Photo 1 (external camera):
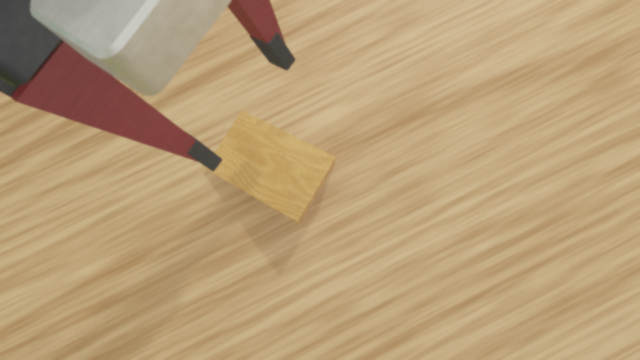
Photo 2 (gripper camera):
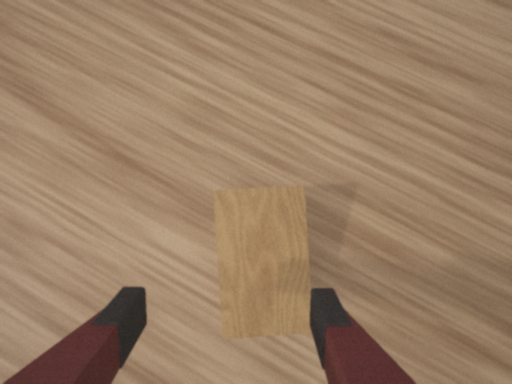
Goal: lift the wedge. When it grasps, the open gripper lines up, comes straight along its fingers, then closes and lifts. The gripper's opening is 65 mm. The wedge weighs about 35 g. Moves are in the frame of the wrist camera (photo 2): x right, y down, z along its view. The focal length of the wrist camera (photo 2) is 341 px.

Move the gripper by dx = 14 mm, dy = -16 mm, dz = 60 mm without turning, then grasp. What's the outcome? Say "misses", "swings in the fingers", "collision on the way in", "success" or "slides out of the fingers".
success
